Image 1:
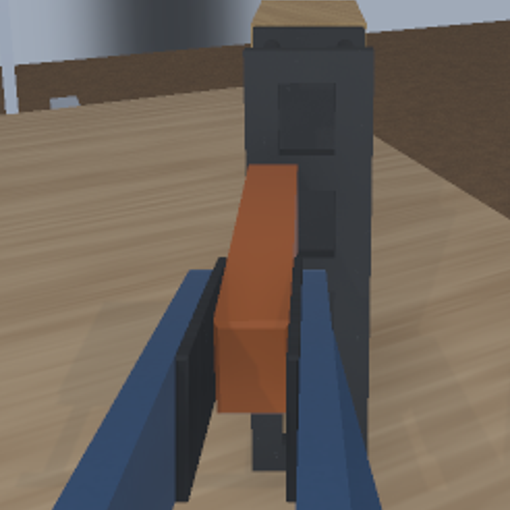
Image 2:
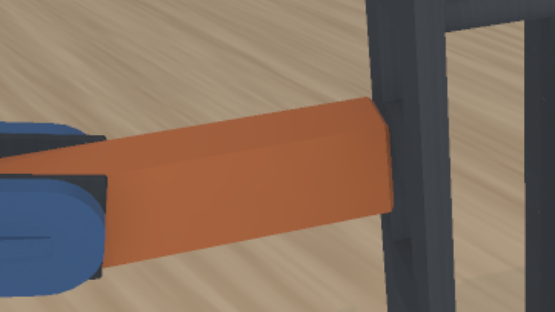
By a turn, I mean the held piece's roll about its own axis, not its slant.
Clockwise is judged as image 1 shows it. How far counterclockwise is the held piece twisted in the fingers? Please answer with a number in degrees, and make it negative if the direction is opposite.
0.2
